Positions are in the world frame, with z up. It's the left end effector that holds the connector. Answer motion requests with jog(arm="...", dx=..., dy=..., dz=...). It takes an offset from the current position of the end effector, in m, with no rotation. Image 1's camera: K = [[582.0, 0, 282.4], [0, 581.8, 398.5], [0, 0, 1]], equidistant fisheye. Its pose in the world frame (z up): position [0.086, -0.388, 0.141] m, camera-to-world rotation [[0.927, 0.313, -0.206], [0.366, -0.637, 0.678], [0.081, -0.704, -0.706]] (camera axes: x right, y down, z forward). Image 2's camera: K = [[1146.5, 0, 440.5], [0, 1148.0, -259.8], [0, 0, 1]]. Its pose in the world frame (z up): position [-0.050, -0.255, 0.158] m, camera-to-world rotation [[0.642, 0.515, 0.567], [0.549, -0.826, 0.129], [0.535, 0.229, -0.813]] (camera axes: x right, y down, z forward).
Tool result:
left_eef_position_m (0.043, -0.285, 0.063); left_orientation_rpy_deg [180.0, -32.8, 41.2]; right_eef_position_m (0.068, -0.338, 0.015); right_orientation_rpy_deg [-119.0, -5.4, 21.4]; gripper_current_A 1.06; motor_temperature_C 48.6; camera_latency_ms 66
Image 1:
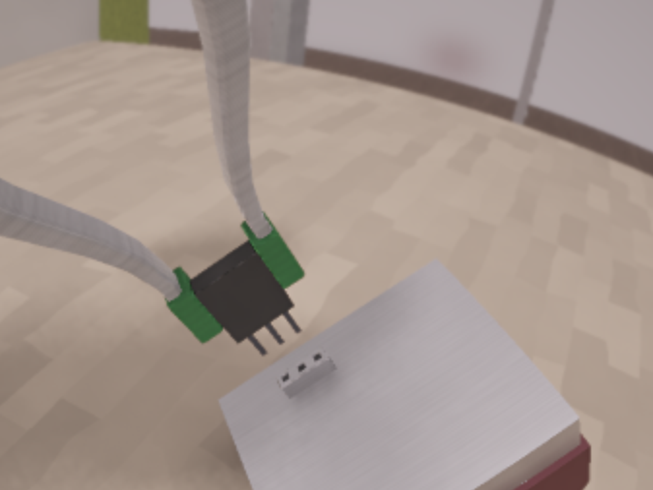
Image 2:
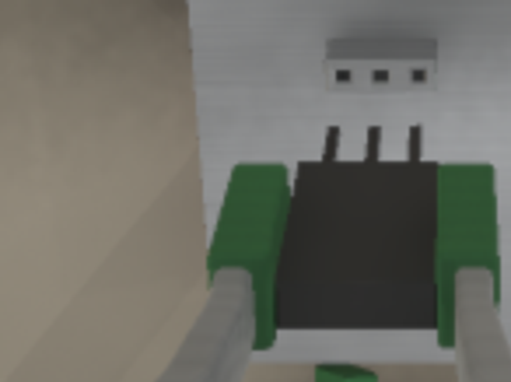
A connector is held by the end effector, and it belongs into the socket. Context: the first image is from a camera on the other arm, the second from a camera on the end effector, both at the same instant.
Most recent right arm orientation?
[-119.0, -5.4, 21.4]

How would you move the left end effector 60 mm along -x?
jog(arm="left", dx=-0.060, dy=0.000, dz=0.000)
